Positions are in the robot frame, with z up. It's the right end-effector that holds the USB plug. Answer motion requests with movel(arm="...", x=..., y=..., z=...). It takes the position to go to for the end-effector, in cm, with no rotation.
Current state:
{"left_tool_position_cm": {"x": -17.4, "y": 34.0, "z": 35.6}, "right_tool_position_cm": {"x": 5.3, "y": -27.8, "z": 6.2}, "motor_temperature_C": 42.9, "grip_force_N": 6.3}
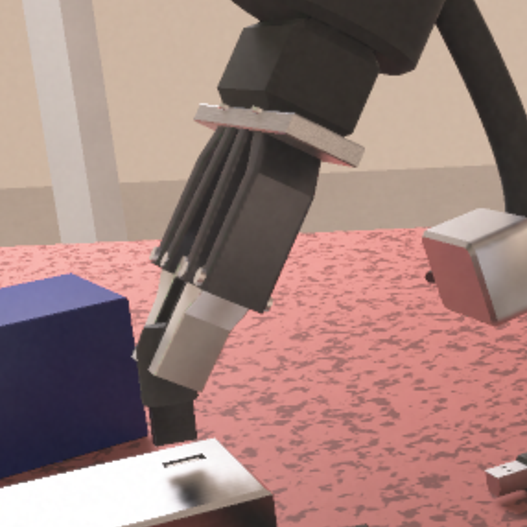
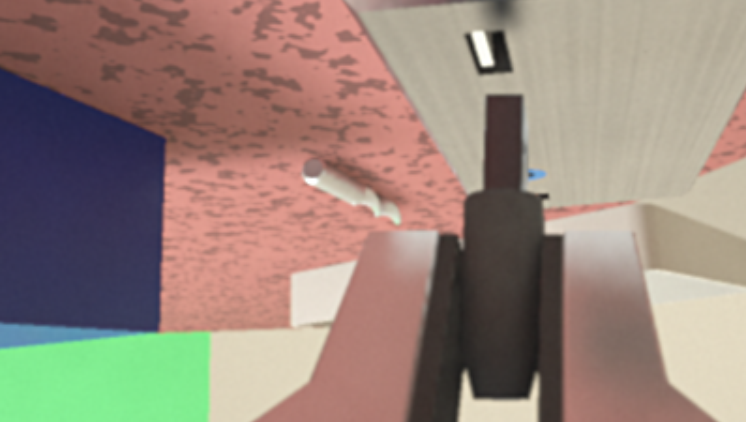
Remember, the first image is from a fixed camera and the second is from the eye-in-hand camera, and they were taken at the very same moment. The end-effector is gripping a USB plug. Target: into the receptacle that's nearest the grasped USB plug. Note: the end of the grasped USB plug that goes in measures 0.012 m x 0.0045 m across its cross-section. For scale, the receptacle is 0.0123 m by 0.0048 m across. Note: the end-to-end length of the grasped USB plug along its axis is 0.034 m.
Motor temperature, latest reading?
42.9 C

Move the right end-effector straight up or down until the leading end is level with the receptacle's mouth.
movel(arm="right", x=5.3, y=-27.8, z=5.5)
